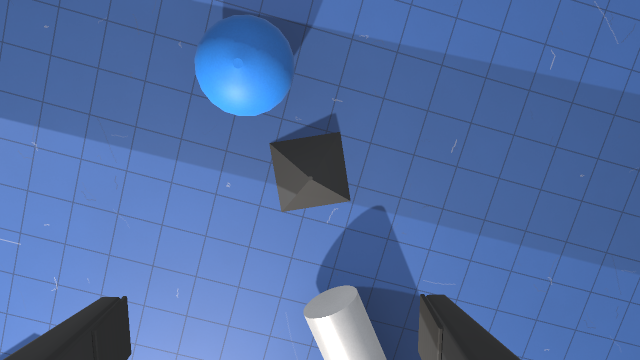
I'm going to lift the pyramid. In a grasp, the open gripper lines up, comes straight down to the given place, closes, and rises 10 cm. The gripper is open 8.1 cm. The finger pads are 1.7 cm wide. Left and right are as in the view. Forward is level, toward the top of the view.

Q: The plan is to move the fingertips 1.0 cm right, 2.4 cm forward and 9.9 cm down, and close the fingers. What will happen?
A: It slips out of the fingers as they lift.
